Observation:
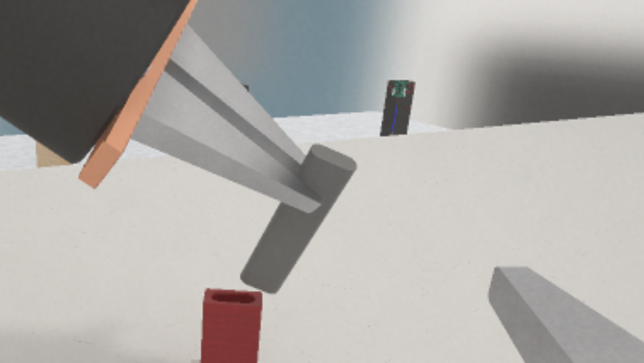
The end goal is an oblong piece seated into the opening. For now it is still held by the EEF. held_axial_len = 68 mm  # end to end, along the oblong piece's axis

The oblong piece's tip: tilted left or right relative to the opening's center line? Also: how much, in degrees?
left, 18°
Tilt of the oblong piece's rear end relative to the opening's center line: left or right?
right
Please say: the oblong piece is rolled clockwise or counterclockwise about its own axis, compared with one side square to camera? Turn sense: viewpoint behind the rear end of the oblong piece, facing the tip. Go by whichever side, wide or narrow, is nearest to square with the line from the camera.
counterclockwise
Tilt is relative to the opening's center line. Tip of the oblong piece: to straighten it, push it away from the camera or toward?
Toward
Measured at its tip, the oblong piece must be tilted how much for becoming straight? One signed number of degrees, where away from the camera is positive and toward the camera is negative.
-24°
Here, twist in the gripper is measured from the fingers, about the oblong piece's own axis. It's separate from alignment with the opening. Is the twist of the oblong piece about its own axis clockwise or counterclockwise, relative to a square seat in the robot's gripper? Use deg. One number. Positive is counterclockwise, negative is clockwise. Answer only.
-1
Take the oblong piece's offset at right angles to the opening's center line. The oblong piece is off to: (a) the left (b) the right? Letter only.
b
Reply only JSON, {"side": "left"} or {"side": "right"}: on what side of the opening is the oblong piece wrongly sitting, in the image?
{"side": "right"}
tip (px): (259, 282)
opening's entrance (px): (233, 297)
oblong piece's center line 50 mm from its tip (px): (311, 195)
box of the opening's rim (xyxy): [211, 292, 254, 302]
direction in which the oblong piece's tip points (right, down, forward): [-0.32, 0.59, 0.74]
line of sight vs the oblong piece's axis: 46°
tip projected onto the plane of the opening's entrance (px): (258, 298)
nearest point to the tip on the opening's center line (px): (234, 280)
